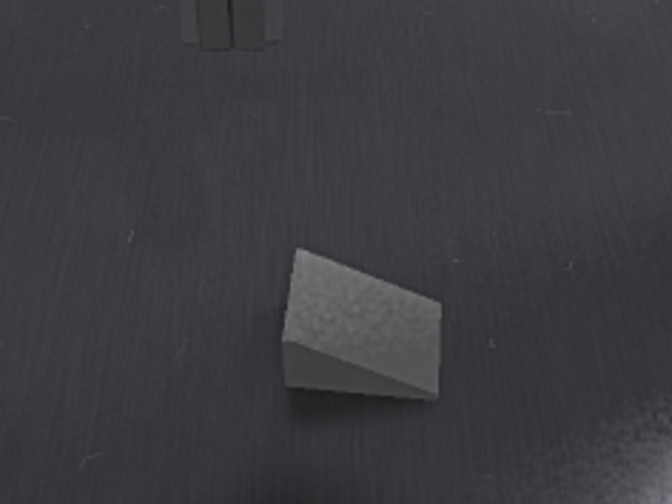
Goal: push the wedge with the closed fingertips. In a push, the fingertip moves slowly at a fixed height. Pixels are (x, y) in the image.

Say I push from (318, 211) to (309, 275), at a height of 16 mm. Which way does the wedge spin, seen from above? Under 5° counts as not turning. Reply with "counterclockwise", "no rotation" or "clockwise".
counterclockwise
